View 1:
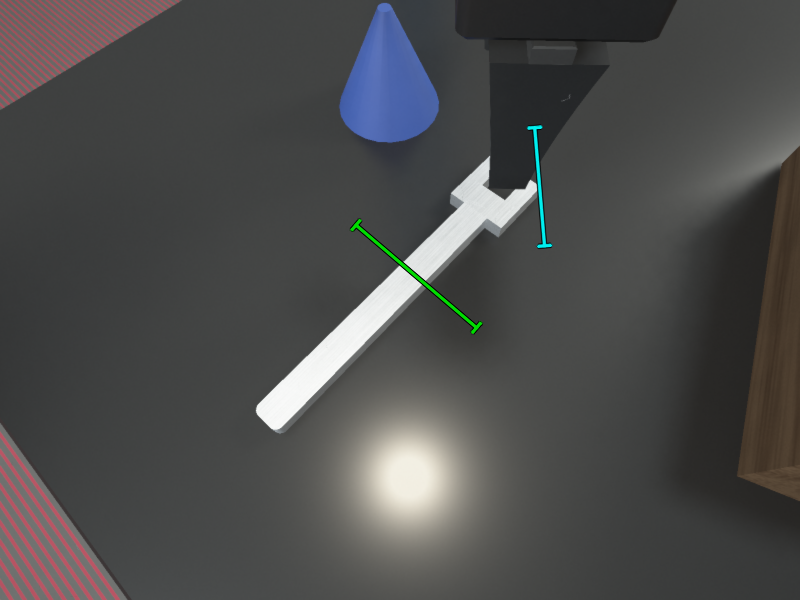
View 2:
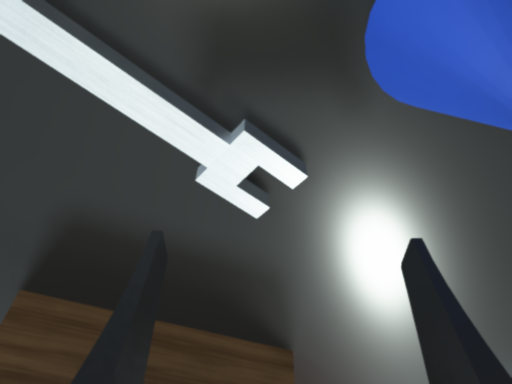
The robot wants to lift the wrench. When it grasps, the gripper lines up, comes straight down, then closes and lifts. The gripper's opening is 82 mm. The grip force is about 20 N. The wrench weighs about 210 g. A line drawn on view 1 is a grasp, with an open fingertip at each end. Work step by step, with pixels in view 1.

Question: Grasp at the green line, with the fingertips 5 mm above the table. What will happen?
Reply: Open fingertips: (356, 225) and (476, 327)
Way in: clear.
The fingers overlap it by 4 mm from their tips.
Width at the pads: 14 mm
Once gripped, the pads press on it head-on.
Weight: about 210 g
Center of mass: (415, 274), 1 mm horizontally from the middle of where it's gripped
The pads can hold that.
Answer: It's held firmly, and lifts cleanly.
